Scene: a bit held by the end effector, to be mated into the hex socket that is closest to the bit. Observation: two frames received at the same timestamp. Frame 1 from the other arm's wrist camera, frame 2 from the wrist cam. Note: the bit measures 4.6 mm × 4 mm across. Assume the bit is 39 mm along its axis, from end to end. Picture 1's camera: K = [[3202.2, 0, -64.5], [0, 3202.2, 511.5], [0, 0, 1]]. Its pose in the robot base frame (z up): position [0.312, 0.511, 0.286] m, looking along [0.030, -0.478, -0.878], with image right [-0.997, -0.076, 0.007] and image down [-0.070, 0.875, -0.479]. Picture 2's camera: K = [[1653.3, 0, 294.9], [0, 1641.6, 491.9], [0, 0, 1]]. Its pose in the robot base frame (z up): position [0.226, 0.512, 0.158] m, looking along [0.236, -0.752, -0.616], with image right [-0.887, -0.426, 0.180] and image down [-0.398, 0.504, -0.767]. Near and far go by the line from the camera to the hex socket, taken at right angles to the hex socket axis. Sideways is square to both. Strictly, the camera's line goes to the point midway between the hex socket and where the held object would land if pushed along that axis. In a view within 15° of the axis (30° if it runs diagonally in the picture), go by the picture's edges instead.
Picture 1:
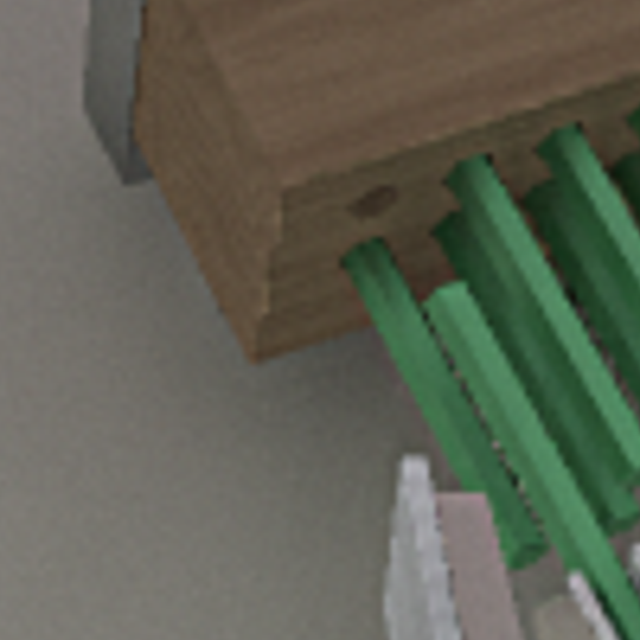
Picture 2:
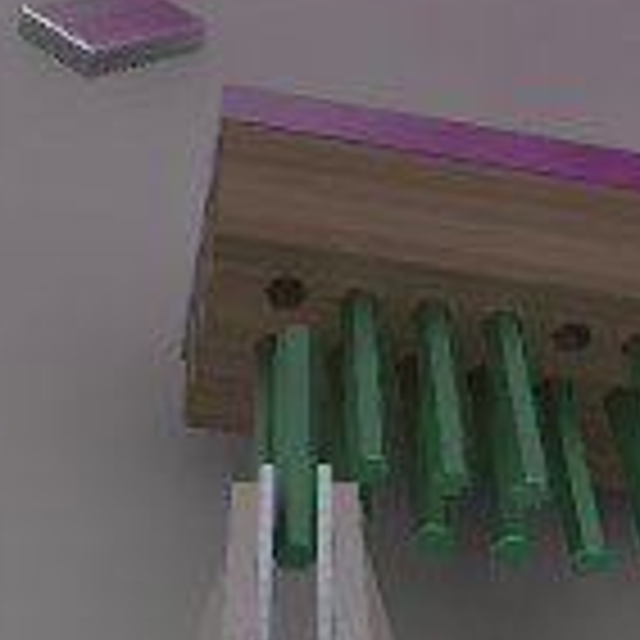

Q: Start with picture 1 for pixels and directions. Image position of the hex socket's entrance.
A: (376, 201)
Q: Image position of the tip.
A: (445, 295)
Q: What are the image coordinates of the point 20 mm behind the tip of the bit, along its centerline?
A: (549, 484)
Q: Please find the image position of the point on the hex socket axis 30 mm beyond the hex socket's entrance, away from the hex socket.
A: (528, 479)
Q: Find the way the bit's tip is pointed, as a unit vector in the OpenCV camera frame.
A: [-0.36, -0.82, 0.44]
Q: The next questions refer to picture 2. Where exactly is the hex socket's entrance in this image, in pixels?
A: (286, 293)
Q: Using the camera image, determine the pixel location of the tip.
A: (295, 338)
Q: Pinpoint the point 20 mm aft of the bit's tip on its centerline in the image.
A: (295, 441)
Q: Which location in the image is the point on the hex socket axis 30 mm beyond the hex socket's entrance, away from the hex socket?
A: (285, 440)
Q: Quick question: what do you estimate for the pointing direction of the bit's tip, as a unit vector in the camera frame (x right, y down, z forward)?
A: [0.00, -0.63, 0.78]
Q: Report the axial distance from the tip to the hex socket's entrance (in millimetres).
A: 11.7
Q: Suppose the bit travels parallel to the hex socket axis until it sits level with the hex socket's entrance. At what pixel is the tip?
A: (295, 285)
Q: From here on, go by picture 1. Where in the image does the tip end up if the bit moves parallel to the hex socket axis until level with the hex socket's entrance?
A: (387, 189)
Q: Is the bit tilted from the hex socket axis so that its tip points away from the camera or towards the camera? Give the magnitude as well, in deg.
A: 0°
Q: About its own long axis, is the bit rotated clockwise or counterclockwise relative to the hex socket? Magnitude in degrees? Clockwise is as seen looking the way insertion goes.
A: Unclear from this view: probably between 11° clockwise and 23° counterclockwise. I'd look again from closer, or from another side.
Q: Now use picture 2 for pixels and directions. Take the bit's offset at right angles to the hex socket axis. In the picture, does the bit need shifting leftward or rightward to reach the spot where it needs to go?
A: It needs shifting leftward.
